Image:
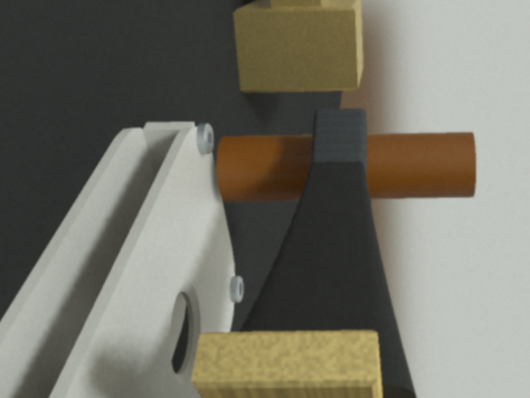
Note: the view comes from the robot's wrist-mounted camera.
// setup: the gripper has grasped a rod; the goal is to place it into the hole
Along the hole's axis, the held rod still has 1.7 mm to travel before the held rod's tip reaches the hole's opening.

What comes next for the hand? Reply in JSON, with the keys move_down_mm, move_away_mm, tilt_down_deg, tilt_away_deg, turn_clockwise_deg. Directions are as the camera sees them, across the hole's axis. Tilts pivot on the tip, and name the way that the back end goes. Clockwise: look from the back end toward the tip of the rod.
{"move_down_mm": 32.3, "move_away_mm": -21.3, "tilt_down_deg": 0, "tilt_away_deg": 0, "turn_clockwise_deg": 0}
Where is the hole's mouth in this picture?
(186, 332)
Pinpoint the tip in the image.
(225, 169)
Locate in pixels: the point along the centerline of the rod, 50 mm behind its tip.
(455, 165)
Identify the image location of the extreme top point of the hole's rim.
(186, 291)
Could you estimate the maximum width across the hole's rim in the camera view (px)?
83 px
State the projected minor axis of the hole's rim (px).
25 px
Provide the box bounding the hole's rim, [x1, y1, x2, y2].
[173, 291, 198, 374]
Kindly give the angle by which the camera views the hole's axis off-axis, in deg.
73 deg
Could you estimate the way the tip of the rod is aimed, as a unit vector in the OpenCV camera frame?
[-1.00, 0.02, 0.02]
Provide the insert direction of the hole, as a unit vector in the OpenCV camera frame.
[-1.00, 0.02, 0.02]
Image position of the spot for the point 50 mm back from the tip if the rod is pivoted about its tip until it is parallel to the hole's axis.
(455, 165)
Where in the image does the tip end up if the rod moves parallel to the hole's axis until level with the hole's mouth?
(217, 169)
